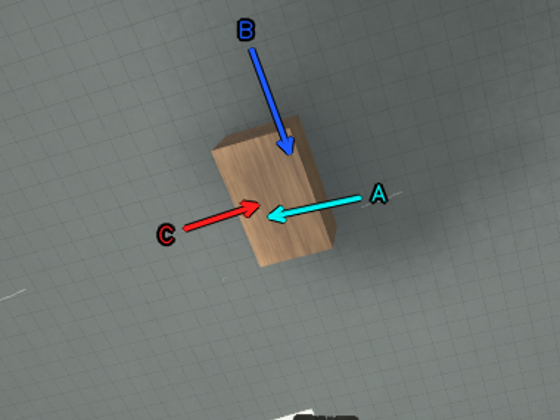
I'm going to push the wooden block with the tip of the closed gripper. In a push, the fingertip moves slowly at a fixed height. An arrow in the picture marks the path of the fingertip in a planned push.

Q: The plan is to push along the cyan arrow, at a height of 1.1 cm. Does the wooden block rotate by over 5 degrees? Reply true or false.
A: true

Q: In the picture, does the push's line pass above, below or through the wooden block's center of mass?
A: Below it

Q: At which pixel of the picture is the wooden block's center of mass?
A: [279, 191]

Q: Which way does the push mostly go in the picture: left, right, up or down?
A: left

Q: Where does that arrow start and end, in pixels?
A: From [359, 197] to [270, 216]
